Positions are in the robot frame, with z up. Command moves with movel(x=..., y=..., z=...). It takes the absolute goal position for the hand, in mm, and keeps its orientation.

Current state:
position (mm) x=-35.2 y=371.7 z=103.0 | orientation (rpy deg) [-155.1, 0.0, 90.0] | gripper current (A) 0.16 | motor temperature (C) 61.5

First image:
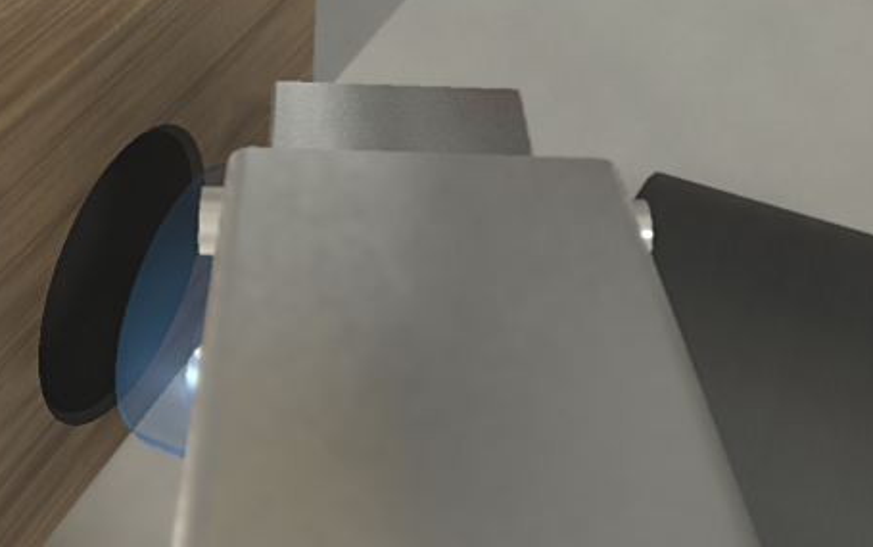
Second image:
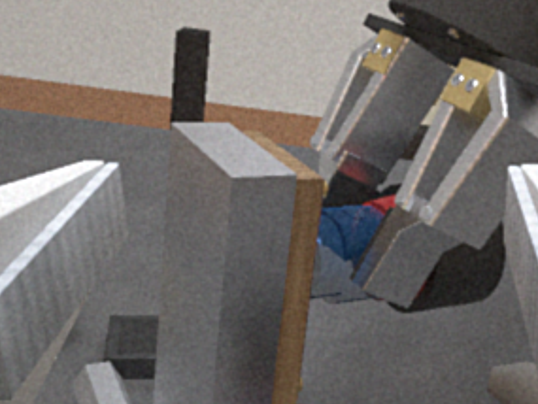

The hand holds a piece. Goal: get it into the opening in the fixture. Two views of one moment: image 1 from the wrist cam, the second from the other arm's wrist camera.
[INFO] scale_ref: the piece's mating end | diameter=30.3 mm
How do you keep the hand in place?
movel(x=-35.2, y=371.7, z=103.0)
